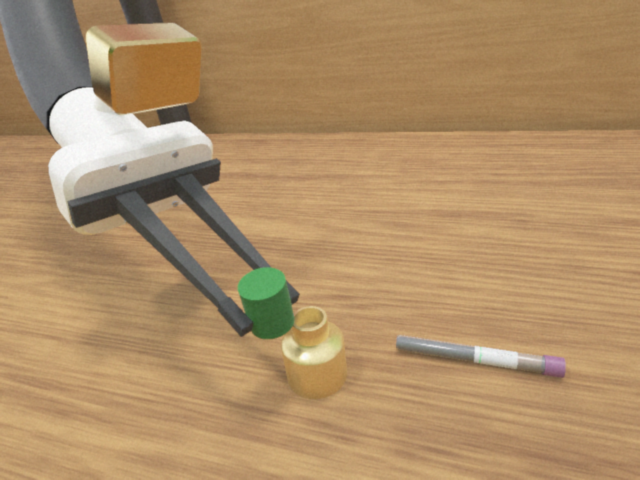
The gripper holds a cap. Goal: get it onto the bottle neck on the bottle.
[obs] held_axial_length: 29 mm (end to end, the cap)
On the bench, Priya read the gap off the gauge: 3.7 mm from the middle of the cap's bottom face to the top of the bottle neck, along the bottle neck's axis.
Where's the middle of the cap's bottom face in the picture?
(272, 322)
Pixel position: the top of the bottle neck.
(308, 317)
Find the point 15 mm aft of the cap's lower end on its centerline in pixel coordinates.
(266, 302)
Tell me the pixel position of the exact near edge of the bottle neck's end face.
(311, 329)
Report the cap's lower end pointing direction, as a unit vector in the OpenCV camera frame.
[0.13, 0.81, 0.57]
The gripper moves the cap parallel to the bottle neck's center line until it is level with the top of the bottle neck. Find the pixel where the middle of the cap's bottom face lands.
(273, 327)
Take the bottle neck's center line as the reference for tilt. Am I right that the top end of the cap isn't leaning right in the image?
Yes
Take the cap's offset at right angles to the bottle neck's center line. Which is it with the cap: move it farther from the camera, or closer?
Move it farther from the camera, 2 mm.
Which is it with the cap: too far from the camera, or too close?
Too close to the camera, 2 mm.
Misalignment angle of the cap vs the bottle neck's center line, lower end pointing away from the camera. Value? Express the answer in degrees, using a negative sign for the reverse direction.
+4
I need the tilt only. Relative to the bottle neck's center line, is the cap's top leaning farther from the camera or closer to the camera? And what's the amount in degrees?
4 deg closer
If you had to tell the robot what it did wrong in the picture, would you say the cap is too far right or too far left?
I'd say it's too far left.
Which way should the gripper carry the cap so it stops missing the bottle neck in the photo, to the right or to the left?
It should carry it to the right.
